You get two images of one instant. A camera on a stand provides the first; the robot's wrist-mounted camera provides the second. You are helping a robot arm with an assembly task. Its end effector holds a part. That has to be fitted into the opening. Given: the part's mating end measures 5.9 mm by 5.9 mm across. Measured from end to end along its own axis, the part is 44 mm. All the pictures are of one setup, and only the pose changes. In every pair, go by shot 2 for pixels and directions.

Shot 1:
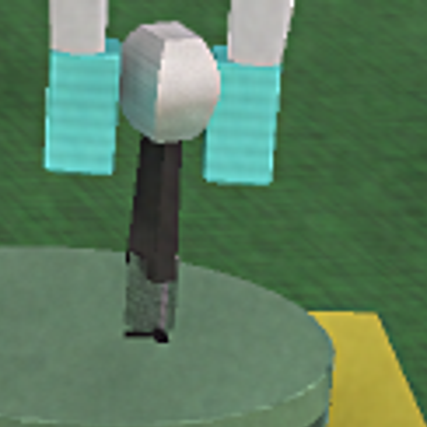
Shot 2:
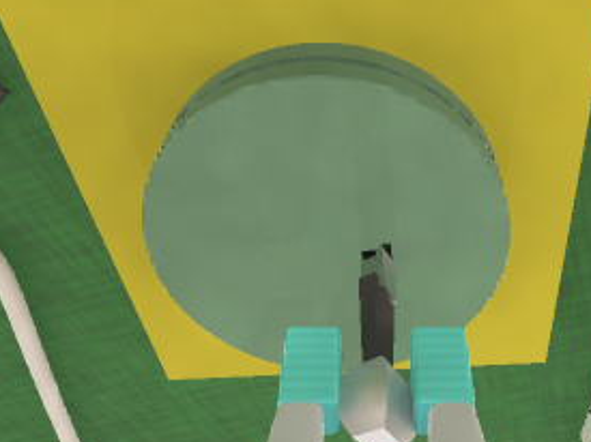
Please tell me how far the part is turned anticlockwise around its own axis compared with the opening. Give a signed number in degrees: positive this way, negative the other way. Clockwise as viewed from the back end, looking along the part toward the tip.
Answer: 24
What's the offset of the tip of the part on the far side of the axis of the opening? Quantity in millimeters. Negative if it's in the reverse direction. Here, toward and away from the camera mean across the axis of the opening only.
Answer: 0.0

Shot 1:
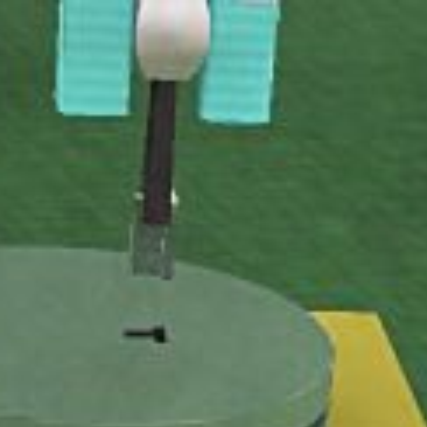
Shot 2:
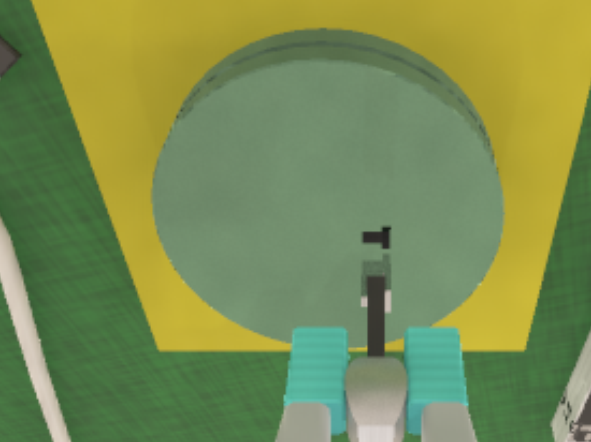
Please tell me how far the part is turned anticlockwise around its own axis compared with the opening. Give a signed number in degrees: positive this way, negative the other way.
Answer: 0
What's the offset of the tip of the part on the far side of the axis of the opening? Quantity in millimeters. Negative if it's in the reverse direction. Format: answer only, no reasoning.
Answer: 0.0

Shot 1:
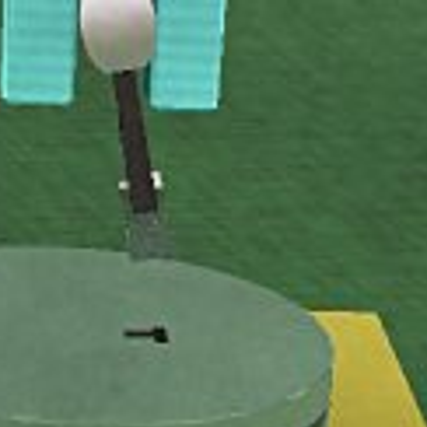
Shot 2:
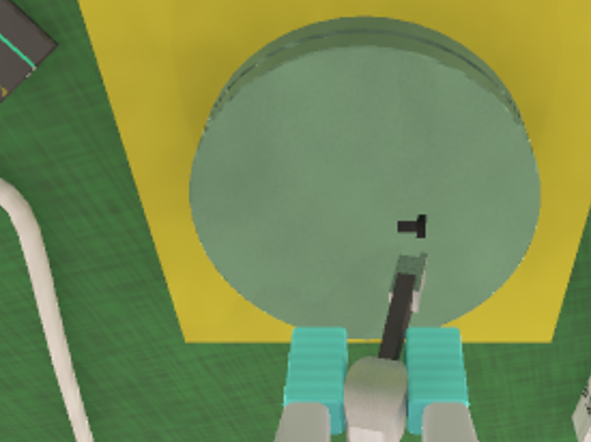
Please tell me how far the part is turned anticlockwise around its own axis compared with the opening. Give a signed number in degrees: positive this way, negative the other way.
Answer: 0
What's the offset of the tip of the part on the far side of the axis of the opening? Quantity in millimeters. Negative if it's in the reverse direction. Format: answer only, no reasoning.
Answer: 0.0

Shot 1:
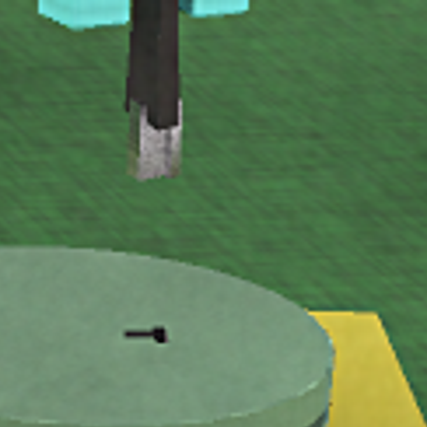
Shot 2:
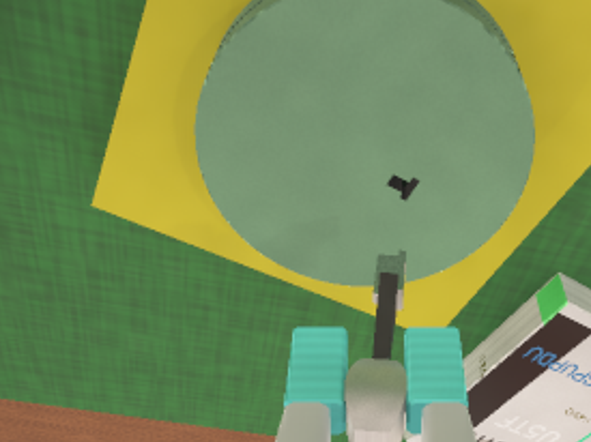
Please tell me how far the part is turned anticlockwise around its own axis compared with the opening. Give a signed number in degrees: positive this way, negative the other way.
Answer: 29
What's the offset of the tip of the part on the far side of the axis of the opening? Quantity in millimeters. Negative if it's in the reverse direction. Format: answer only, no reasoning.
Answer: 1.8
